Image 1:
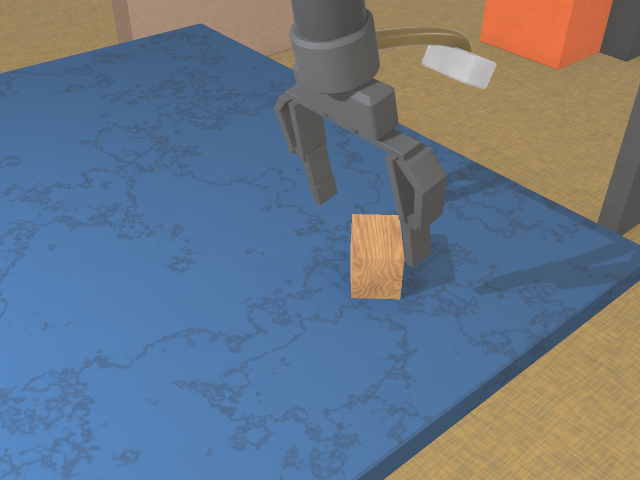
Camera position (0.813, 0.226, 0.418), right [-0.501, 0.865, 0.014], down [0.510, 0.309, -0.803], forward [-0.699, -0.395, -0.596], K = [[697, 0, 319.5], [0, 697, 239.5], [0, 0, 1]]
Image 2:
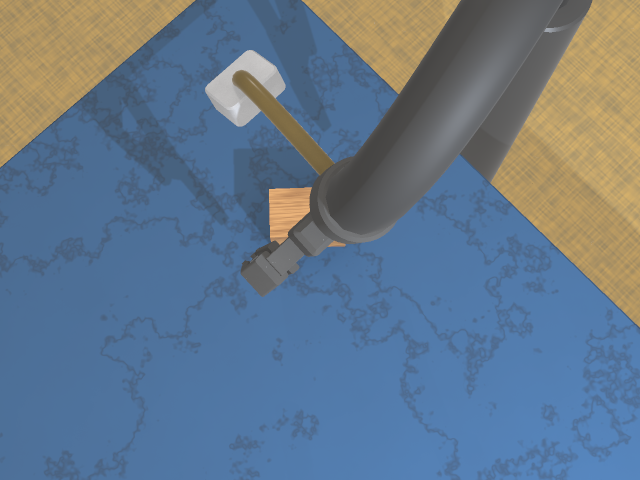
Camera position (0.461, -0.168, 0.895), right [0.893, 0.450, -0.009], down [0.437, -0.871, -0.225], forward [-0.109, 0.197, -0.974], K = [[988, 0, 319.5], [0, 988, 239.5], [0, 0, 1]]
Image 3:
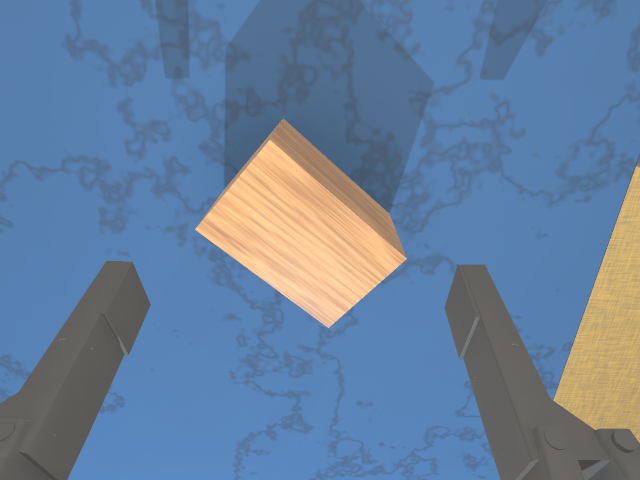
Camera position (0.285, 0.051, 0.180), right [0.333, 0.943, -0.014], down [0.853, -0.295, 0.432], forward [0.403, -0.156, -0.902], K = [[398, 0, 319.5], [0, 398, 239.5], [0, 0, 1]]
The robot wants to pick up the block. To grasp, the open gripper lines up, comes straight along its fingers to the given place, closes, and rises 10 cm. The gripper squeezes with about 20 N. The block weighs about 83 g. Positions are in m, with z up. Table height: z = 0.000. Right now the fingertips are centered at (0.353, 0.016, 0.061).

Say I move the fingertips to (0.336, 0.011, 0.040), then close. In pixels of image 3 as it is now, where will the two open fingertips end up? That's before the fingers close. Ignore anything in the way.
(132, 224) and (414, 226)

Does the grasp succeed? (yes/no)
yes
